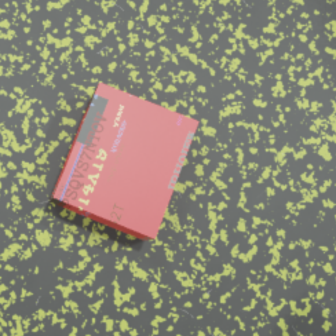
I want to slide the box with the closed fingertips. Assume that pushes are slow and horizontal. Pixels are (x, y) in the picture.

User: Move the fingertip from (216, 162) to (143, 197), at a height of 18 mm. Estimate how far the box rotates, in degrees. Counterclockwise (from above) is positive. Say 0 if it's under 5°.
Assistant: -21
